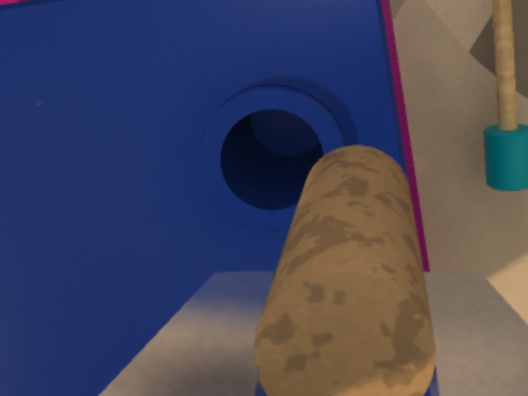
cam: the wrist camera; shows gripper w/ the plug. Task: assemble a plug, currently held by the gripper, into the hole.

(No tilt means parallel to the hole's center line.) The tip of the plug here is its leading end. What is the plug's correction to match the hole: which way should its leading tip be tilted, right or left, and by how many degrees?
Left, 2 degrees

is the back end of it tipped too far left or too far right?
left

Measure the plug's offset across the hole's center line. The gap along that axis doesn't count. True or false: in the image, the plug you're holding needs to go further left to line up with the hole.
True

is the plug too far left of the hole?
no

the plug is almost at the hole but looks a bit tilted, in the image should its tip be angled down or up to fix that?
its tip should be angled down.

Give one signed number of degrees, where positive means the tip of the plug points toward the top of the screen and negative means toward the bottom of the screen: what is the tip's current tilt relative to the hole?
7

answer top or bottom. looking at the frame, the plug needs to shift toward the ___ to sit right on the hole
top

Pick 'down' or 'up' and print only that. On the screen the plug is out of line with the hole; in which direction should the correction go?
up

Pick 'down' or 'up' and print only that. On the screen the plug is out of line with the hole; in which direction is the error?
down
